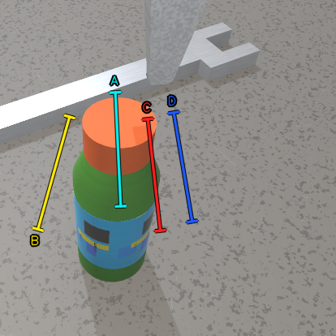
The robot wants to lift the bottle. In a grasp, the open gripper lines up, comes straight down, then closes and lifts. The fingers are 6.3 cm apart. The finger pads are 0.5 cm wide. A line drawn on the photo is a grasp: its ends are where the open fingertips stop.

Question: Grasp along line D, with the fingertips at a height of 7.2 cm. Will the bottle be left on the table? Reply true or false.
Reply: true
